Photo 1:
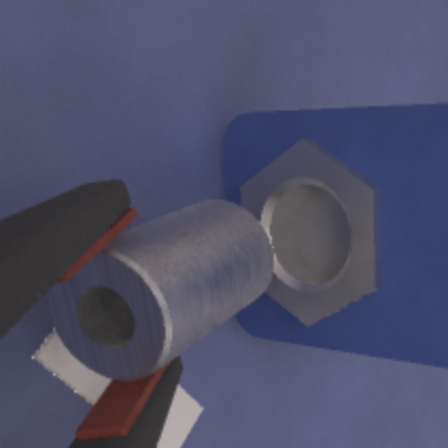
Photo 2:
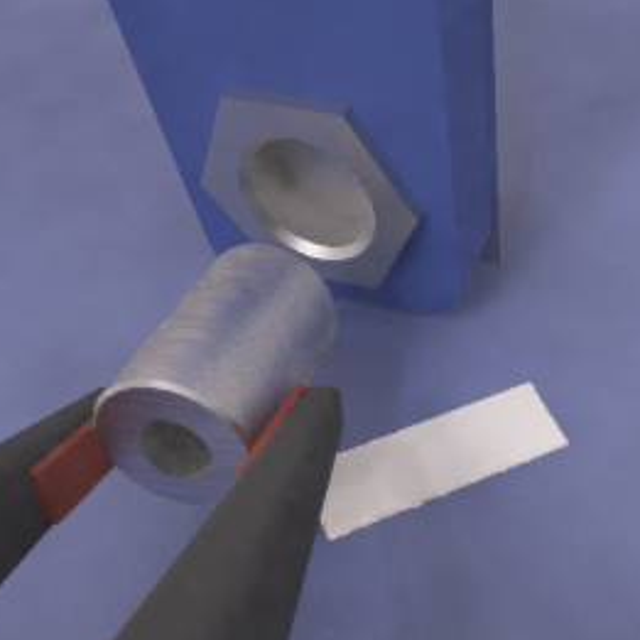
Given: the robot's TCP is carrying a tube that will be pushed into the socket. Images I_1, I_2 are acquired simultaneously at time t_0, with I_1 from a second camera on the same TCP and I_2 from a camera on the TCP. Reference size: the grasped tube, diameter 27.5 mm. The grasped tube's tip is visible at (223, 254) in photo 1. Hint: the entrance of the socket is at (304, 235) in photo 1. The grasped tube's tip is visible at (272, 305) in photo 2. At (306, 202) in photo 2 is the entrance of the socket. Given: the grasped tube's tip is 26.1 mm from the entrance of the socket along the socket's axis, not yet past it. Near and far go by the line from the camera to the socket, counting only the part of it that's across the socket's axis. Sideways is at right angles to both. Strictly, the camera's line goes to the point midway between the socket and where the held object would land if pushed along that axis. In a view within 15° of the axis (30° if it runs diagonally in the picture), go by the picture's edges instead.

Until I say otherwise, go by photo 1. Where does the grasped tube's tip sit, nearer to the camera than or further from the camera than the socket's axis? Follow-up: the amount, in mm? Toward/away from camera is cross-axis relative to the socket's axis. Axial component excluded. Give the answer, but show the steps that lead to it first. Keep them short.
Photo 1: tip at (223, 254), socket at (304, 235)
Photo 2: tip at (272, 305), socket at (306, 202)
Let g be the gap along the axis, d the offset away from photo 1's camera, and s the offset downward in photo 1
s ≈ 1.3 mm
In photo 1 it looks 20.7 mm out along the axis: 0.6 g + 0.8 d = 20.7
In photo 2 it looks 5.4 mm across the axis (right is positive): 0.74 d + 0.67 s = 5.4
Solving: g = 26.3 mm, d = 6.1 mm
Final answer: 6.1 mm further

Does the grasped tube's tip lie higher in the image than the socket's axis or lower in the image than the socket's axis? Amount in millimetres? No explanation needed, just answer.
1.3 mm lower

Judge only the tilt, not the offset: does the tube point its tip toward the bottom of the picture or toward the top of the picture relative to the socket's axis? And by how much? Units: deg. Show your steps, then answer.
Tip at (223, 254)
30 mm back along its center line: (154, 291)
If it were straight, that would be at (125, 270)
The difference has a component of 24.8 px toward the bottom of the picture
At about 4.77 px/mm, that's 24.8 / 4.77 = 5.2 mm
Its back end leans asin(5.2 / 30) = 10° that way, so its tip points toward the top of the picture
Final answer: 10° up

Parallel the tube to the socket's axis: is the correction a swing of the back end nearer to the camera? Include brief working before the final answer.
If it were straight, the tube would be seen about 44° from end-on
It's seen about 33° from end-on
Its back end leans 44 - 33 = 11° nearer to the camera, so its tip points further from the camera
Final answer: no

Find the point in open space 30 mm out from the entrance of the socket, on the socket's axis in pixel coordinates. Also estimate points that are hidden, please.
(230, 247)

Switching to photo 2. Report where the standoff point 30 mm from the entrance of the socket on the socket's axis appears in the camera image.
(245, 295)

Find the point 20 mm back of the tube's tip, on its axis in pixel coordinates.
(235, 360)

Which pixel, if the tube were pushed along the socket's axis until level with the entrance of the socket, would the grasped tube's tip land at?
(321, 225)

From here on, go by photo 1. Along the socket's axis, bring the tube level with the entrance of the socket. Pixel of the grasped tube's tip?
(288, 243)
